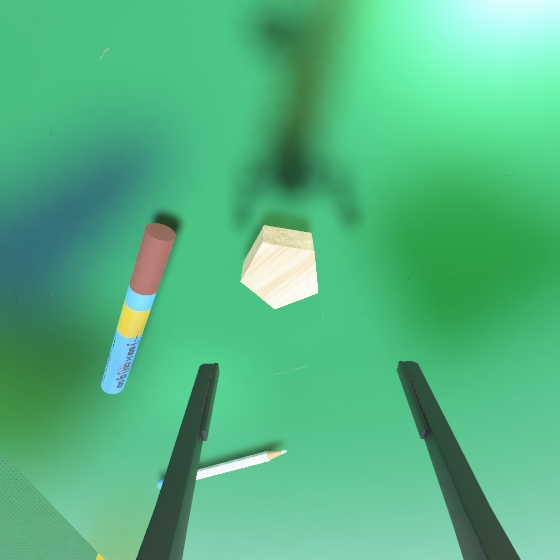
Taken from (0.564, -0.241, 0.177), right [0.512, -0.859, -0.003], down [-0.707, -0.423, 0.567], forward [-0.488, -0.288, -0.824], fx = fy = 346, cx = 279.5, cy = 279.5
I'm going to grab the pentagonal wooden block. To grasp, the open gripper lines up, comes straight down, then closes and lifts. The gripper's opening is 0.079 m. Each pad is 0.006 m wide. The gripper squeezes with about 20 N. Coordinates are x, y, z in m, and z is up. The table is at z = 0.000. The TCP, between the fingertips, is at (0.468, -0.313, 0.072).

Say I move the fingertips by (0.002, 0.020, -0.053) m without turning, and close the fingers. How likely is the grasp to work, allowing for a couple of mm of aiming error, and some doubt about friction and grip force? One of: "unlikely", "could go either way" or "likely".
likely

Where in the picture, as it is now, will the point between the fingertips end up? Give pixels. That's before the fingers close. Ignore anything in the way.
(272, 276)

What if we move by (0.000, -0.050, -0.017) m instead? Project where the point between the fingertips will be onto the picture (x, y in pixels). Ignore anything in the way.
(384, 373)

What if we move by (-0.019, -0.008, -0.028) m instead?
(297, 353)

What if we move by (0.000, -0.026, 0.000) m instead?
(354, 385)
